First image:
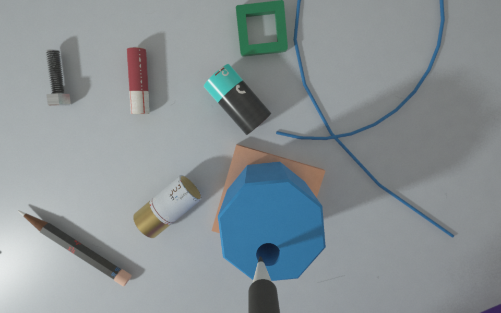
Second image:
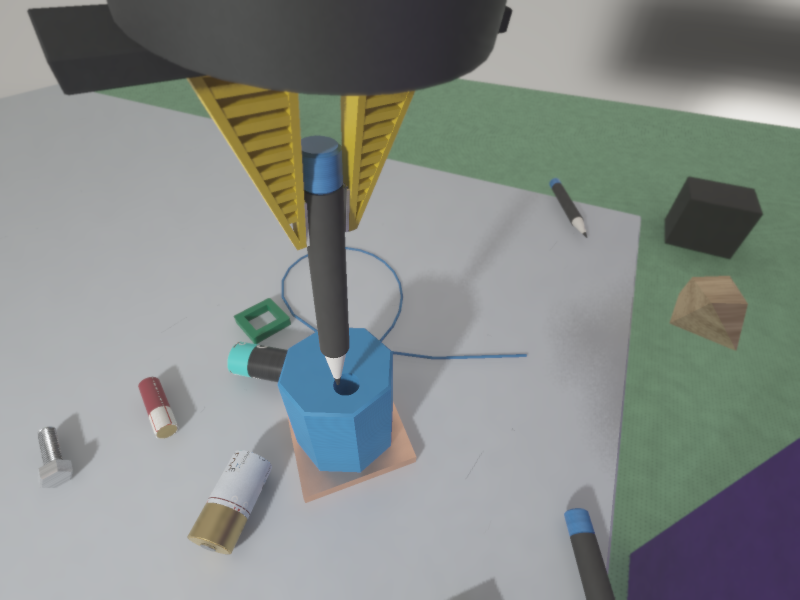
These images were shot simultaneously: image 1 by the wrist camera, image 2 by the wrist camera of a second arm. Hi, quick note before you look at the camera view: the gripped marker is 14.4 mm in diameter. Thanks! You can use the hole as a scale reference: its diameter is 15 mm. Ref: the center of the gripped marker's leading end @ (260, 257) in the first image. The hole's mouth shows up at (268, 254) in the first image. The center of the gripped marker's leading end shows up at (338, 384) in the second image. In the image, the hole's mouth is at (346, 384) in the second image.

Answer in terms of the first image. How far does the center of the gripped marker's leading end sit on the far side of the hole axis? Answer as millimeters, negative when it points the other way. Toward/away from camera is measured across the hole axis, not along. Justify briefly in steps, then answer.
The first image: leading end at (260, 257), hole at (268, 254)
The second image: leading end at (338, 384), hole at (346, 384)
Let g be the gap along the axis, d the offset away from the first image's camera, and s the offset to the right in the first image
s ≈ -5.0 mm
In the first image it looks 1.2 mm out along the axis: 0.42 g + 0.91 d + 0.03 s = 1.2
In the second image it looks 0.9 mm out along the axis: 0.57 g - 0.72 d + 0.4 s = 0.9
Solving: g = 4.4 mm, d = -0.5 mm
=> -0.5
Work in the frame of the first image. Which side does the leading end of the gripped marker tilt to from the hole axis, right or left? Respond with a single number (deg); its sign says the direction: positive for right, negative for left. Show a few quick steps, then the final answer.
Leading end at (260, 257)
30 mm back along its center line: (262, 287)
If it were straight, that would be at (261, 283)
The difference has a component of 0.8 px right
At about 1.95 px/mm, that's 0.8 / 1.95 = 0.4 mm
Its rear end leans asin(0.4 / 30) = 1° that way, so its leading end points left
=> -1
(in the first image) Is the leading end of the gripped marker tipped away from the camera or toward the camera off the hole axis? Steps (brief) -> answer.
If it were straight, the gripped marker would be seen about 25° from end-on
It's seen about 29° from end-on
Its rear end leans 29 - 25 = 4° away from the camera, so its leading end points toward the camera
=> toward
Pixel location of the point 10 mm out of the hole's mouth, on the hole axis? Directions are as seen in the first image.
(269, 262)
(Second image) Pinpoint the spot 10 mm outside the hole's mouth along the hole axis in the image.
(345, 373)
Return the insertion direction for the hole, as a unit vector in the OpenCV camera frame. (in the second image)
[-0.01, 0.73, 0.69]
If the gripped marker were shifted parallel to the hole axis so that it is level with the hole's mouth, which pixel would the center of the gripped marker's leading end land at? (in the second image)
(338, 388)
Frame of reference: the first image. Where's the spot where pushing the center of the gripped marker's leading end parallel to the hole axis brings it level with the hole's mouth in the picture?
(260, 254)
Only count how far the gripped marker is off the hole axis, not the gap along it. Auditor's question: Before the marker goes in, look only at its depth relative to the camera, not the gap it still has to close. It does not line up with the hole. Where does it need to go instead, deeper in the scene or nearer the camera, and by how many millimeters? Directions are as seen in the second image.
Deeper in the scene, 1.9 mm
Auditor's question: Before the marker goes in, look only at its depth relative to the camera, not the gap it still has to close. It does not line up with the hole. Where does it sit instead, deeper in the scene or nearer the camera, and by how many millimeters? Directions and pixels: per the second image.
Nearer the camera, 1.9 mm
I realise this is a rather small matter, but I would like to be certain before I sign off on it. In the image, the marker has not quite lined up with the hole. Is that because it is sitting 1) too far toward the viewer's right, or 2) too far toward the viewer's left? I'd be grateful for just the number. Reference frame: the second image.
2
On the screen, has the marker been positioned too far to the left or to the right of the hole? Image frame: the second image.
It has been positioned too far to the left.
